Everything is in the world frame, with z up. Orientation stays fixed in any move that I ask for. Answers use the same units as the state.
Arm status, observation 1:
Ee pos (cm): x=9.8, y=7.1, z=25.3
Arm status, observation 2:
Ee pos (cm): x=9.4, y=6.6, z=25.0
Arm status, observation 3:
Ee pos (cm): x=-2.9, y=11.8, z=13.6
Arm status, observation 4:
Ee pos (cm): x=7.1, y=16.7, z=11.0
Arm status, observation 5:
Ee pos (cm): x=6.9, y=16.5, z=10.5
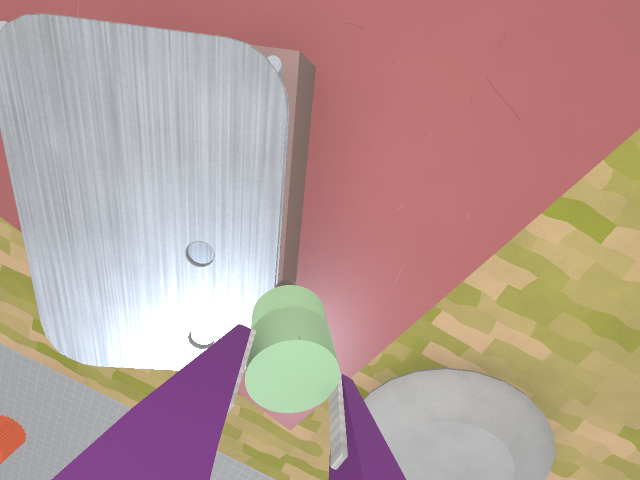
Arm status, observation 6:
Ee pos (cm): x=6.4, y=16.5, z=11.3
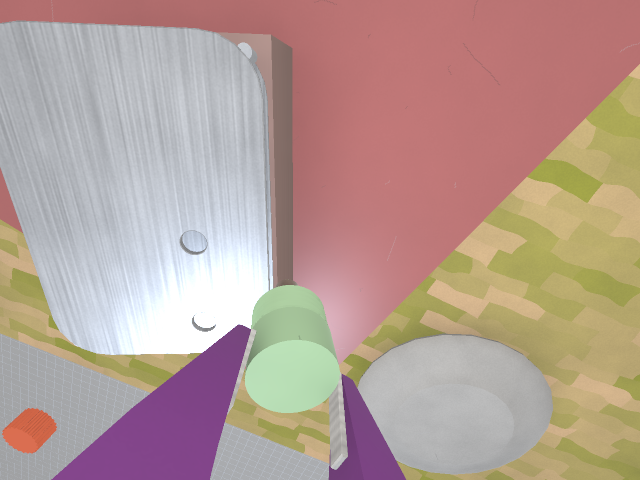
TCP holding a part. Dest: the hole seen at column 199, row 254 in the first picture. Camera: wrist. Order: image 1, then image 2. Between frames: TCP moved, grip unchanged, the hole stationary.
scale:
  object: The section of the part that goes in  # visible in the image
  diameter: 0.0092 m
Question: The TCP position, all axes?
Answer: x=6.4, y=16.5, z=11.3
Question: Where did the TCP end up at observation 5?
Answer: x=6.9, y=16.5, z=10.5
